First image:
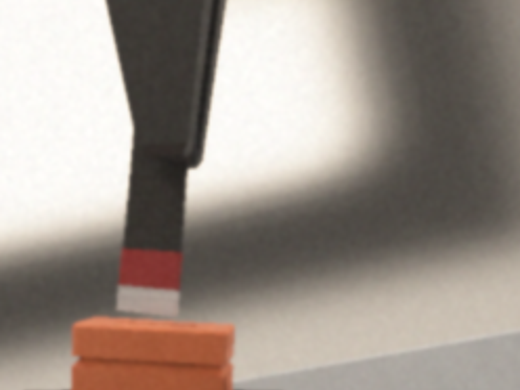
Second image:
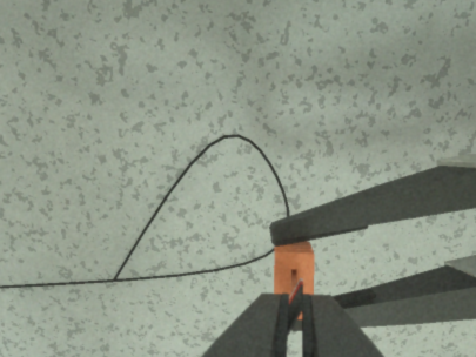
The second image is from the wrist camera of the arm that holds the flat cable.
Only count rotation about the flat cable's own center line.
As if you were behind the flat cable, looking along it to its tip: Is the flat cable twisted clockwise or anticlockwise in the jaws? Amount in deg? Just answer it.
27 deg clockwise
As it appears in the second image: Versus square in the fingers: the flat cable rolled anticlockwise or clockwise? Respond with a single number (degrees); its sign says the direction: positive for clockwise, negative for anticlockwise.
27
